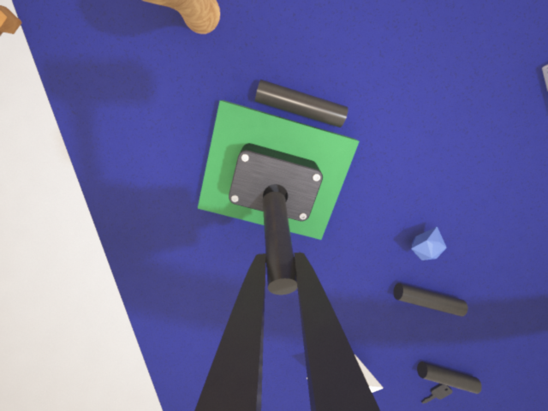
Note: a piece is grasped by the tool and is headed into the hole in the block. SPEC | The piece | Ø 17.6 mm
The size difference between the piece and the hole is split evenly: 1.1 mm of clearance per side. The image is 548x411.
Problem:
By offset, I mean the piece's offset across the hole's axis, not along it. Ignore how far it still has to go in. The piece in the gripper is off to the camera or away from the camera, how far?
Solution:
Away from the camera, 1.8 mm.
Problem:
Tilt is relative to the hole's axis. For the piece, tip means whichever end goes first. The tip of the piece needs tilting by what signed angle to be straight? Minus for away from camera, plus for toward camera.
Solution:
-21.4°
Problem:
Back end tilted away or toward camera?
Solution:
away
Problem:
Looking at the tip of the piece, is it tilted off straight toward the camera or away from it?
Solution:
Toward
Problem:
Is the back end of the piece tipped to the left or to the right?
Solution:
right
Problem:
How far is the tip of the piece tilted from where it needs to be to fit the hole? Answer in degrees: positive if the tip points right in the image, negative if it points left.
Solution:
-3.8°
